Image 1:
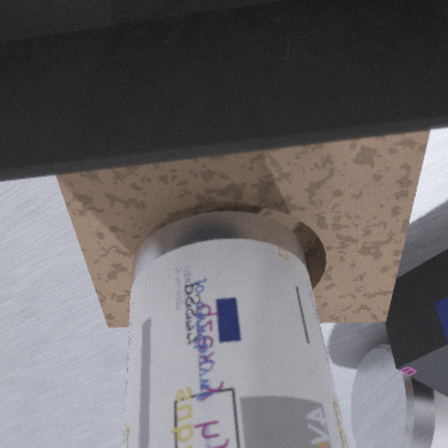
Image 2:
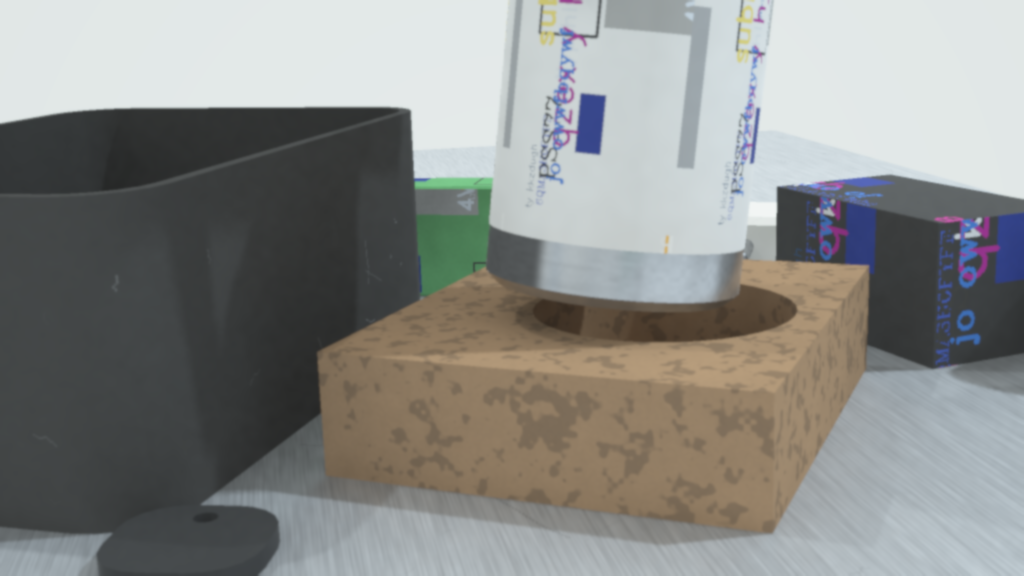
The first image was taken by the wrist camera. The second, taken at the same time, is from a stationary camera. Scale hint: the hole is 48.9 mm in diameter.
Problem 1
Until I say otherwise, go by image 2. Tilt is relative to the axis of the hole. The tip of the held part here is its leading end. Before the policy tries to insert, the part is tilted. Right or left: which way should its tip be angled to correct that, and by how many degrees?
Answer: Right, 7 degrees
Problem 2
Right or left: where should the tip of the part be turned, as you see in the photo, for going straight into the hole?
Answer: right
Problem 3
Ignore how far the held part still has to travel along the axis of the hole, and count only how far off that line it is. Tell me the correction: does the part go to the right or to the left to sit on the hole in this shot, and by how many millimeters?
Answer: To the right, 9.8 millimeters
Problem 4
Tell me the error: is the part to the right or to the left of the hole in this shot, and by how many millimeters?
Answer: To the left, 9.8 millimeters
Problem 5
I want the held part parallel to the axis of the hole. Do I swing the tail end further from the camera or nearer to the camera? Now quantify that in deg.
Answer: nearer, 4 deg
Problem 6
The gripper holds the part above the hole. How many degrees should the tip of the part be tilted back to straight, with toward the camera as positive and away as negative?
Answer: -4°
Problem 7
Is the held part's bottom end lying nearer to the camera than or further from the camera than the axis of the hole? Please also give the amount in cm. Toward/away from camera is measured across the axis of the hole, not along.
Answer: nearer, 0.35 cm
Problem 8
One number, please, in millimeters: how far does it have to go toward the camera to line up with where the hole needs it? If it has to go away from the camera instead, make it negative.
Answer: -3.5 mm
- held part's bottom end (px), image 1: (218, 259)
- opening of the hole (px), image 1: (242, 265)
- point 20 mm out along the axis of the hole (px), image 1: (242, 326)
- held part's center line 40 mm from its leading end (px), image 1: (232, 411)
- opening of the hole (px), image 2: (663, 307)
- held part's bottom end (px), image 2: (610, 288)
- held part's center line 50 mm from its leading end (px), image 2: (638, 12)
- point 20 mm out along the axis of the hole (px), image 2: (662, 201)
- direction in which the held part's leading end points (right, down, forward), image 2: [-0.09, 0.98, 0.16]
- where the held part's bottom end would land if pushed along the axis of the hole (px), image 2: (610, 312)
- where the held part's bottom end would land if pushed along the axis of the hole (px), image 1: (218, 247)
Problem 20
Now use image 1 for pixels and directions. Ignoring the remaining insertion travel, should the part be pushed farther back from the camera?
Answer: Yes.
